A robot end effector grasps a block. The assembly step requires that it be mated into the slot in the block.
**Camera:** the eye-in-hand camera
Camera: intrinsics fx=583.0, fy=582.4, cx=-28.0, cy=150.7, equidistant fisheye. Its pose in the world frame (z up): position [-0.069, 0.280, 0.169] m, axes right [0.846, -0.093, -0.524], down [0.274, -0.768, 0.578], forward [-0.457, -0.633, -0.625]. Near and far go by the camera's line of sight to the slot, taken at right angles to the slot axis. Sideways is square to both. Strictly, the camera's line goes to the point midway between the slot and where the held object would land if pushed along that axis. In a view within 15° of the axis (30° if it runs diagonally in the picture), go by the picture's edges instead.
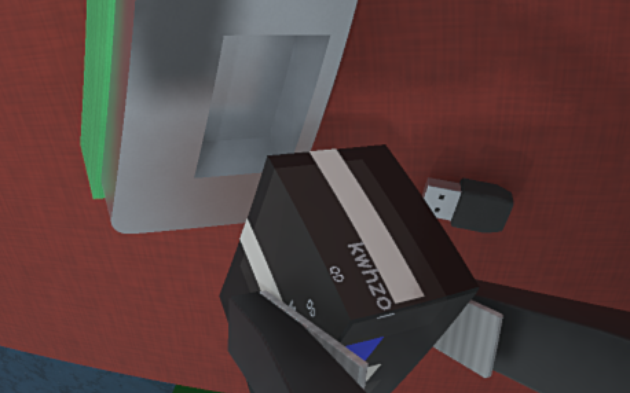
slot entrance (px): [261, 110]
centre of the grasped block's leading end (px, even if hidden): [298, 225]
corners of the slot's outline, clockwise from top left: [223, 35], [330, 35], [287, 170], [193, 178]
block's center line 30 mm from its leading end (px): [353, 342]
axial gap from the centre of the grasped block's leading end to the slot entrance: 39.5 mm
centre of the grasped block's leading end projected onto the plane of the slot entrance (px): [237, 113]

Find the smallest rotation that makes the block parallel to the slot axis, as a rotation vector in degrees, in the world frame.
[0, 0, 0]

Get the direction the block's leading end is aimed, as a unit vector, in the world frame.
[-0.54, 0.01, -0.84]

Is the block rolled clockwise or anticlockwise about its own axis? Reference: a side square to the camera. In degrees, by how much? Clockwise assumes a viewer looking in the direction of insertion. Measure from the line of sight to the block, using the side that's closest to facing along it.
clockwise, 35 deg

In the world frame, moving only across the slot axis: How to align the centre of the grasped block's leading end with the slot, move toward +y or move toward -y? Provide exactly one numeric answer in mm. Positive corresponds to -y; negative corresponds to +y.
-0.6
